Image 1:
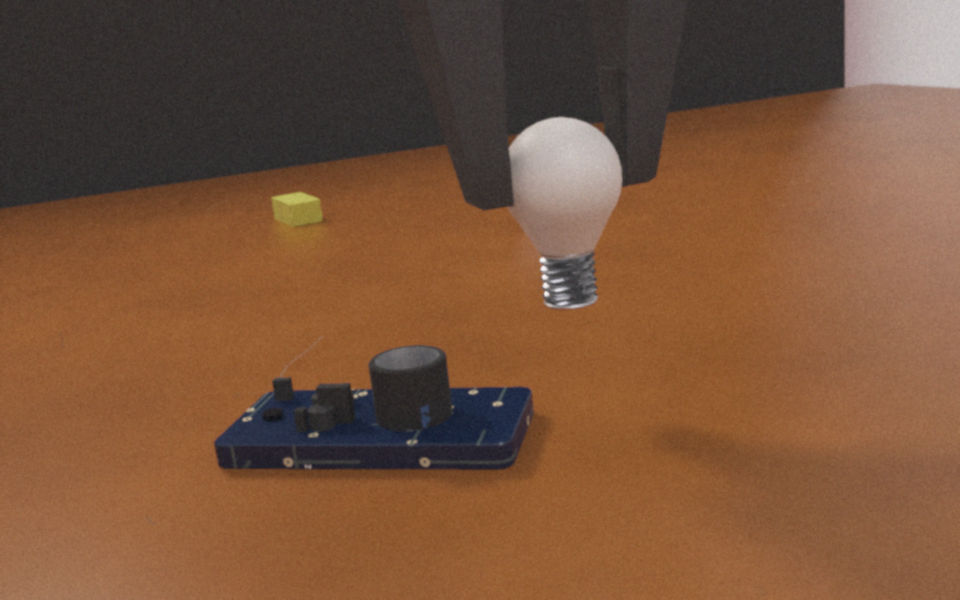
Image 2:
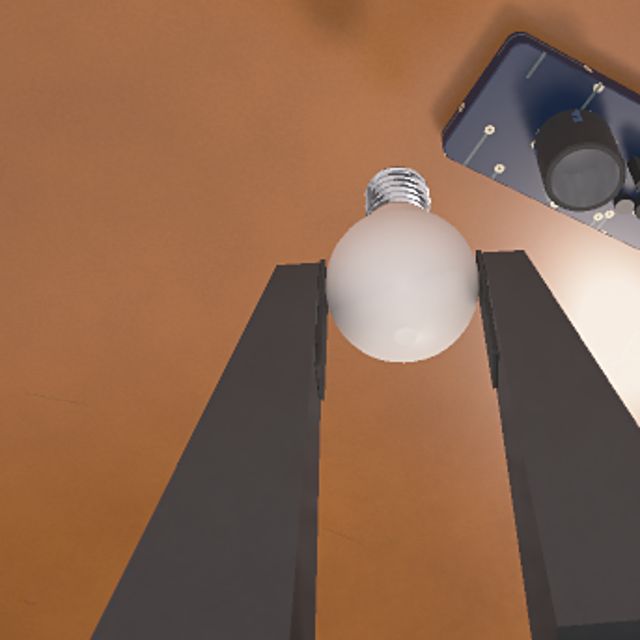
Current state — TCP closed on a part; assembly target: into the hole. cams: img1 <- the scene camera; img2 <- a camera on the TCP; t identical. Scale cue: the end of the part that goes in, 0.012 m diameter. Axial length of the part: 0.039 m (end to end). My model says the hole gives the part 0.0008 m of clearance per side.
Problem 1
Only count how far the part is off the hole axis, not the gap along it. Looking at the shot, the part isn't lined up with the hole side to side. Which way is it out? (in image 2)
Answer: Left
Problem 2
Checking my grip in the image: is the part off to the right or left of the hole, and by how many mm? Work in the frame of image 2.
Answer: Left, 36 mm
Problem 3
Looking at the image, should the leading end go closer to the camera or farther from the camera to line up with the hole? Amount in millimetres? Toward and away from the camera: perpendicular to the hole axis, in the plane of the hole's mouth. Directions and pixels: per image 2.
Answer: farther, 9 mm
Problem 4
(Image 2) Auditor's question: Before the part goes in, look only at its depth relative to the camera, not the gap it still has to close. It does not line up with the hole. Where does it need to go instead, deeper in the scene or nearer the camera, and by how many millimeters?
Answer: Deeper in the scene, 9 mm
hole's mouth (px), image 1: [407, 357]
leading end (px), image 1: [570, 302]
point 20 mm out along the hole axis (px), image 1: [395, 264]
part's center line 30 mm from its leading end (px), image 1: [559, 164]
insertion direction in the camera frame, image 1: [0.10, 0.95, 0.28]
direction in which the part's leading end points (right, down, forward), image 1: [0.10, 0.95, 0.28]
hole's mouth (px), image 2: [585, 178]
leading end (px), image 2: [397, 191]
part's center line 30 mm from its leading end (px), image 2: [403, 296]
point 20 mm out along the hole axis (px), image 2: [606, 240]
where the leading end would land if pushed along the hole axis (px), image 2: [396, 175]
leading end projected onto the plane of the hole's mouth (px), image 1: [572, 326]
